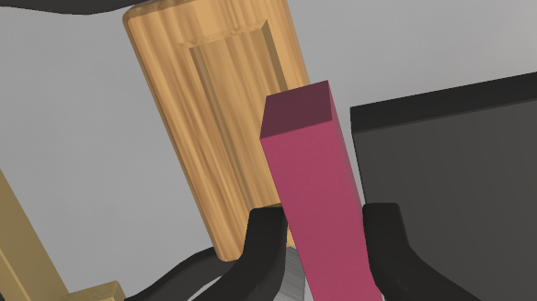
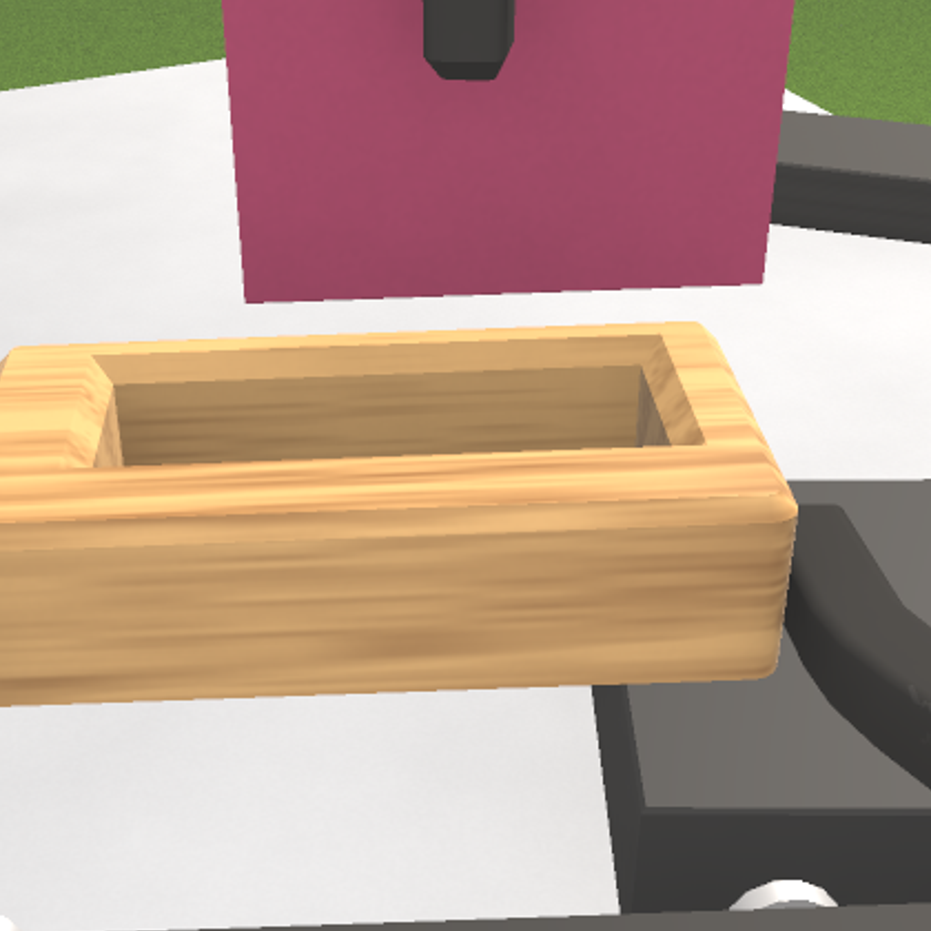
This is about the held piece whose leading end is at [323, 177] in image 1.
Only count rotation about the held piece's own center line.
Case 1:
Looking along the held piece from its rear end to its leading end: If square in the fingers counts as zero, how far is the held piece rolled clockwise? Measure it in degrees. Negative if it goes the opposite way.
-13
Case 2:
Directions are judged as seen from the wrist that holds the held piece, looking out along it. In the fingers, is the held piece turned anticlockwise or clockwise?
Anticlockwise
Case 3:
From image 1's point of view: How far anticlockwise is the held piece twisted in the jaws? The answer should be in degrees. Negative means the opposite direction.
13
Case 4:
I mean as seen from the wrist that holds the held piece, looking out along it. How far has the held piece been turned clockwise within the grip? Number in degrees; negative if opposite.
-13
